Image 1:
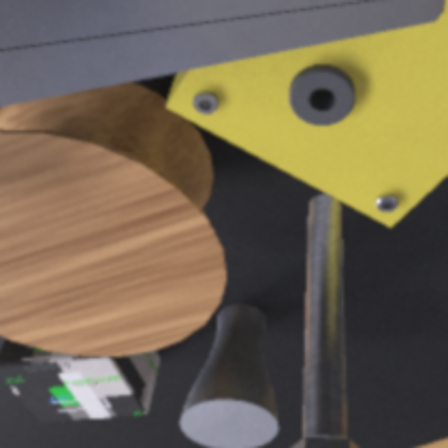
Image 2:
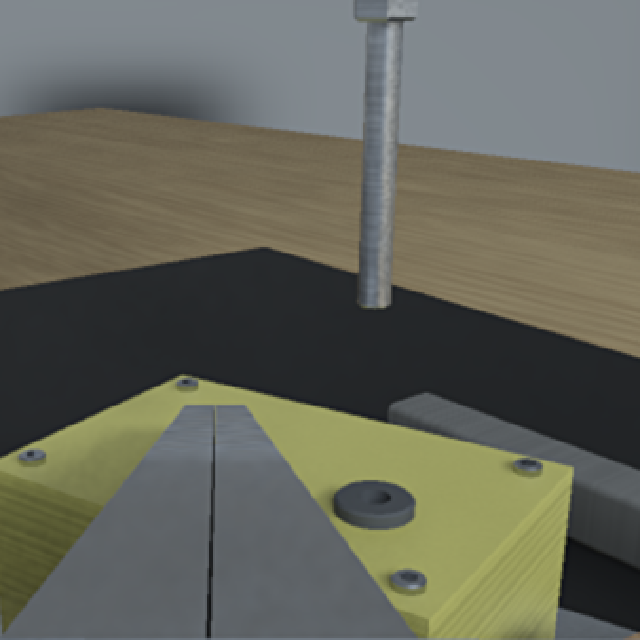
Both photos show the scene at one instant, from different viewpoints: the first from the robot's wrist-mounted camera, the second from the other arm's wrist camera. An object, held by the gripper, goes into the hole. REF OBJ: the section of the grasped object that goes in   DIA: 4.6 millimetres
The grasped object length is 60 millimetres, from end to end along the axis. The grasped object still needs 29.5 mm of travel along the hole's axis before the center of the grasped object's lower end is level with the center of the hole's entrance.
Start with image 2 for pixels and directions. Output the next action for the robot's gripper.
Move the object 1.1 mm to the right. Then push it straight in.
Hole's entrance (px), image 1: (322, 99)
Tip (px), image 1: (325, 205)
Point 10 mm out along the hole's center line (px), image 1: (321, 132)
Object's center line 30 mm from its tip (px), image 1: (324, 389)
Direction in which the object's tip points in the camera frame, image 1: [0.00, -0.67, 0.75]
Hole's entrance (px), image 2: (374, 496)
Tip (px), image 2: (374, 304)
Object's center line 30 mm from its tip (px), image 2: (382, 79)
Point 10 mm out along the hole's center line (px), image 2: (377, 434)
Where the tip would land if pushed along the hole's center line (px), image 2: (366, 495)
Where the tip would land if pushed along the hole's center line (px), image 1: (325, 94)
